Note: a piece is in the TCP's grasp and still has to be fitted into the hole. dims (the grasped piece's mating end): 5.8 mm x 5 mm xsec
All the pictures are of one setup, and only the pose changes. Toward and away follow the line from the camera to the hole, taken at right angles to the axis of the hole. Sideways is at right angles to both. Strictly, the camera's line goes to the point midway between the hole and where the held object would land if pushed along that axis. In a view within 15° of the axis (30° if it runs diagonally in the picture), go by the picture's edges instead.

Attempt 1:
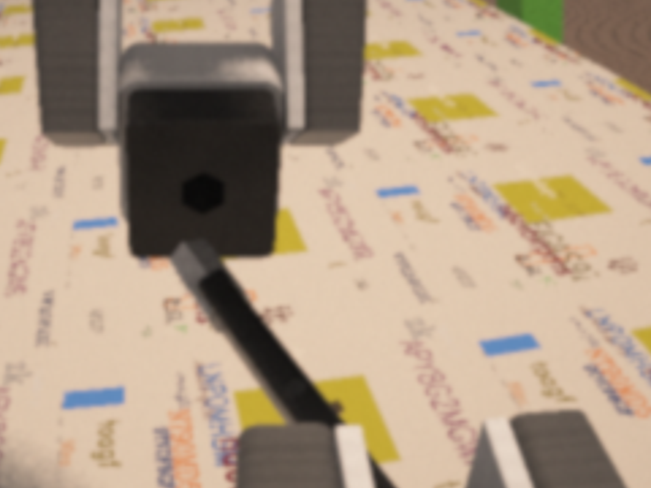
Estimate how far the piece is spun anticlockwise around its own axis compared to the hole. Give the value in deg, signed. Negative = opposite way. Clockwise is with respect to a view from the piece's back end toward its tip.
22.1
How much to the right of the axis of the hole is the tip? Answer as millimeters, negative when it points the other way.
-2
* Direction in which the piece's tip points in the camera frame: [-0.37, -0.40, 0.84]

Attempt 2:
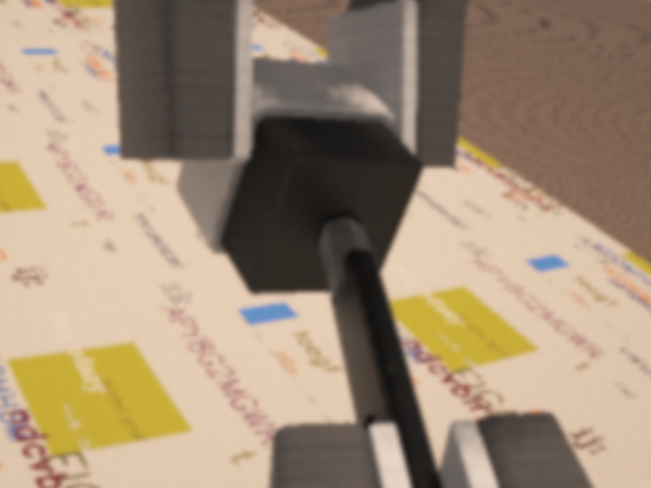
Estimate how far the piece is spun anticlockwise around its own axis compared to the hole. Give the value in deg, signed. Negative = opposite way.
2.4
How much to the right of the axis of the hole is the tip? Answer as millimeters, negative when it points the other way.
0
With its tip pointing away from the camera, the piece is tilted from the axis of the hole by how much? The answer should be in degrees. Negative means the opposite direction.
14.8
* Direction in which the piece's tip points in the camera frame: [-0.01, -0.46, 0.89]

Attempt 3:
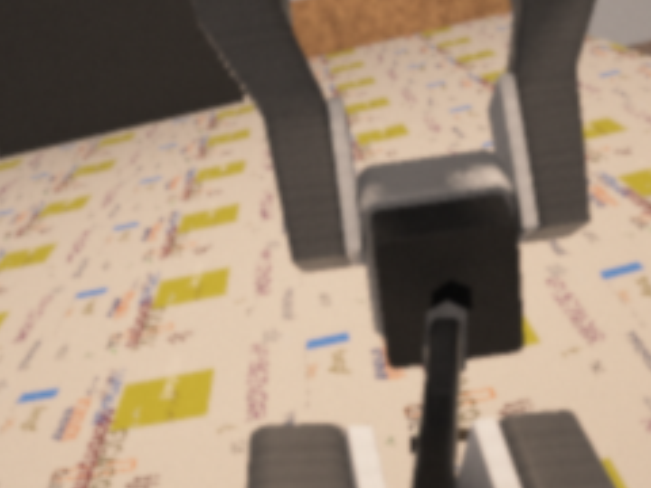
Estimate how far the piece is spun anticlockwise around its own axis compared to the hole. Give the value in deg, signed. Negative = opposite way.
-3.7
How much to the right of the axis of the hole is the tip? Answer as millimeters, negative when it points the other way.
-1
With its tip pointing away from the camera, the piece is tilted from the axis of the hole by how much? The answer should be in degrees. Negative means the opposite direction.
10.5
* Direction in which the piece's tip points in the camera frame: [0.27, -0.18, 0.95]

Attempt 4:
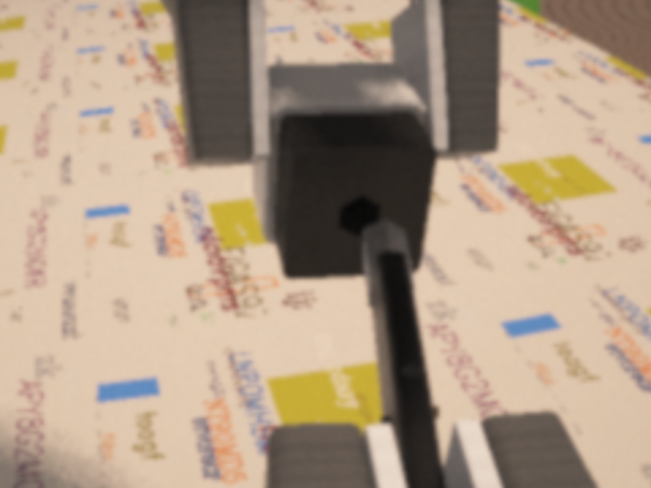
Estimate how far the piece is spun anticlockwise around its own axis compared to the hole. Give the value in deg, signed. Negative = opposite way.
0.0
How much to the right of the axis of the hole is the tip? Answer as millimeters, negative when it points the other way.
2
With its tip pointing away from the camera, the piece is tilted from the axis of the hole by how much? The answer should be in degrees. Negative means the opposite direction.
4.0
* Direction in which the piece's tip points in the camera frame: [0.09, -0.45, 0.89]

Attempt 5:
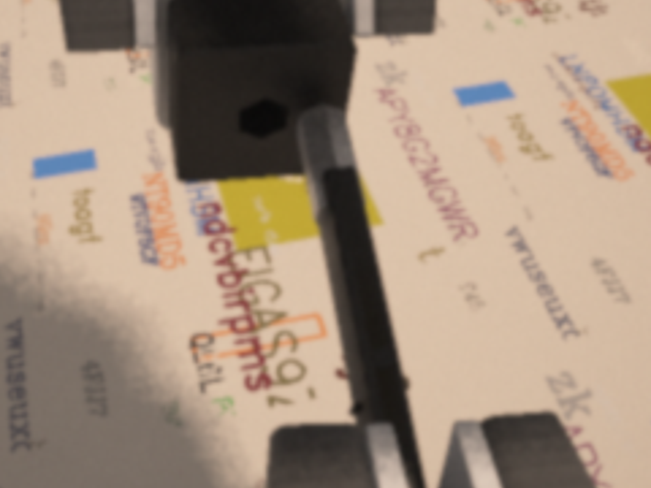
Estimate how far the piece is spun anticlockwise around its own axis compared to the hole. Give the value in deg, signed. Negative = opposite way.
0.2
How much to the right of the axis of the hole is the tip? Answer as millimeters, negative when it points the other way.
6
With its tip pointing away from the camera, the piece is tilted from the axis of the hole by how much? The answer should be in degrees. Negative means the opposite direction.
-7.6
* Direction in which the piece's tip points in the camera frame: [-0.10, -0.79, 0.60]

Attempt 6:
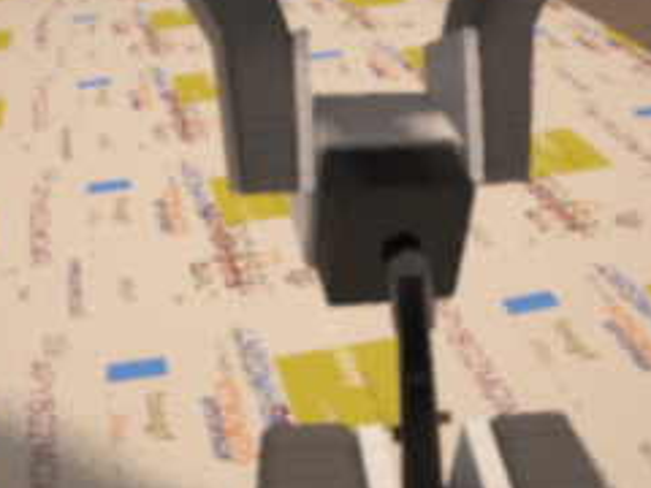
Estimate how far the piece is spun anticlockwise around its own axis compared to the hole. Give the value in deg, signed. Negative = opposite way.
12.1
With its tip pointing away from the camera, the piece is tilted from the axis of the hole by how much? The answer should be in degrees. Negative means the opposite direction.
14.2
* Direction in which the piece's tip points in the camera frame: [0.16, -0.35, 0.92]

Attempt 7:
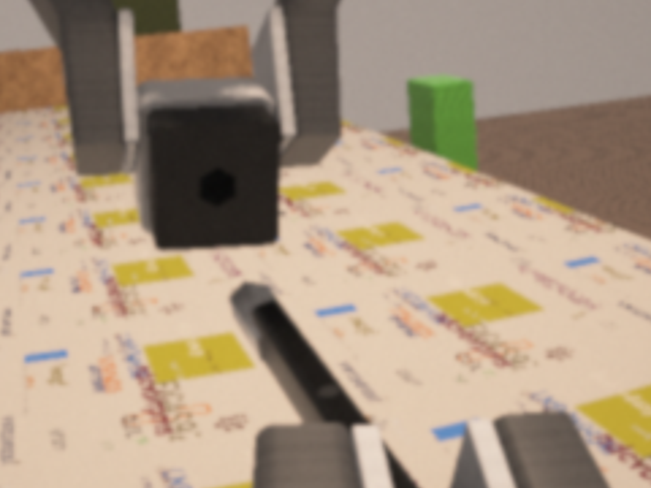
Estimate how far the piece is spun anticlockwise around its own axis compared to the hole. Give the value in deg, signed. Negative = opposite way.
14.0
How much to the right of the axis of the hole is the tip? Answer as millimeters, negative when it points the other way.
-2
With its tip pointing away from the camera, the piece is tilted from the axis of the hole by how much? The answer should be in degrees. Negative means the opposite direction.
-2.6
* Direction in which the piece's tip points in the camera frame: [-0.23, -0.26, 0.94]

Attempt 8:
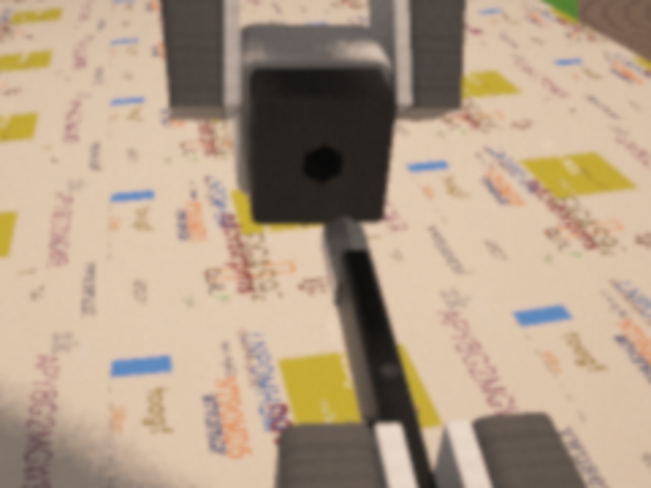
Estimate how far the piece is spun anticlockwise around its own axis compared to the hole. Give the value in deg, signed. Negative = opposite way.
0.0
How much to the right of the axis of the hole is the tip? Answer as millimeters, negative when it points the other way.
0
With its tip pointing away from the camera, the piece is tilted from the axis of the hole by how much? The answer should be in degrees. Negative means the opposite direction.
0.0
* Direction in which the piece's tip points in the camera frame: [-0.01, -0.46, 0.89]
